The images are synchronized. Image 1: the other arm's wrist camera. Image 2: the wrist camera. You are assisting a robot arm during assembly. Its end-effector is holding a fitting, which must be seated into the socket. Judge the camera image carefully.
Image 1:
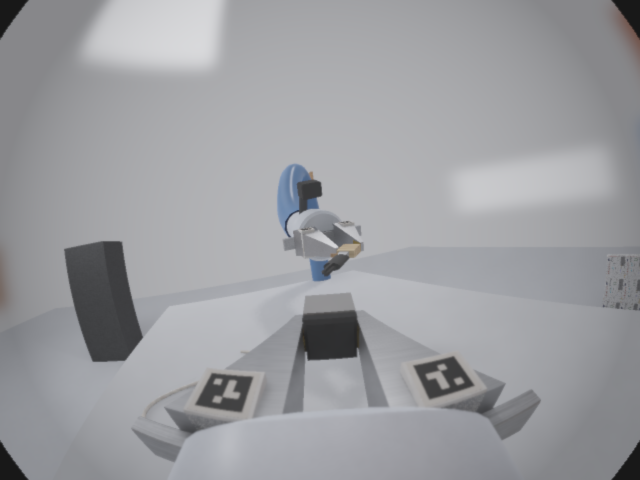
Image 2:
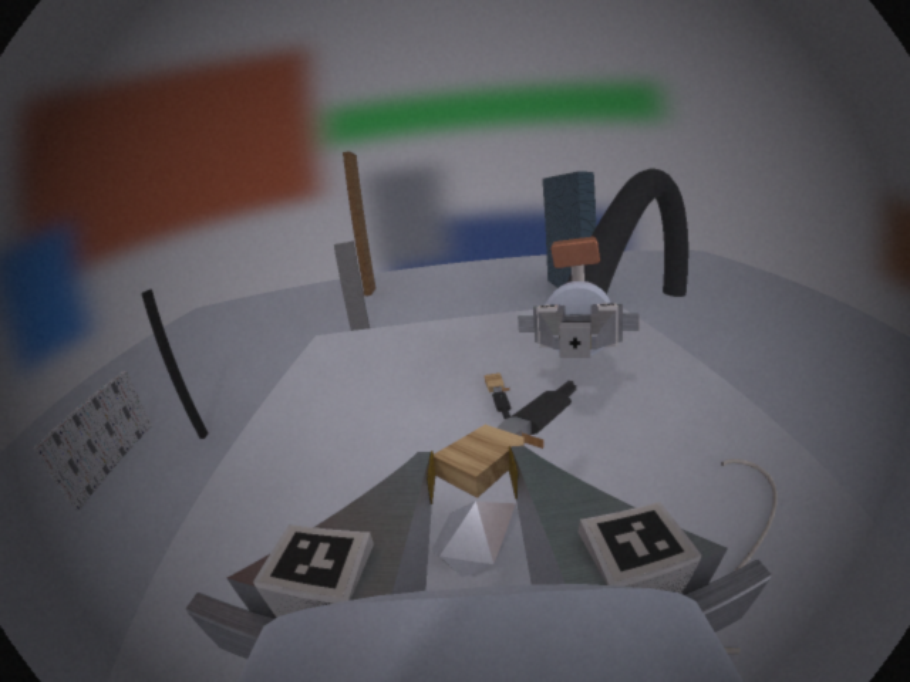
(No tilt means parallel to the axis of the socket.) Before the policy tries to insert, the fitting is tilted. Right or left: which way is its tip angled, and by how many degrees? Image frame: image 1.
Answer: Left, 22.0 degrees

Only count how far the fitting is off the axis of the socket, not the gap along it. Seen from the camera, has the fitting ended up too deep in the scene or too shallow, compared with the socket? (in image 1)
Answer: Too deep

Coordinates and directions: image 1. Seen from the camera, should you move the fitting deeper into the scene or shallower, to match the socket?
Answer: Shallower

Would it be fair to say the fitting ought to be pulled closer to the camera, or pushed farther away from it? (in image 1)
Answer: pulled

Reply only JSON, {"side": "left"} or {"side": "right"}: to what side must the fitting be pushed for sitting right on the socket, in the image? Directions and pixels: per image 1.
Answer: {"side": "right"}
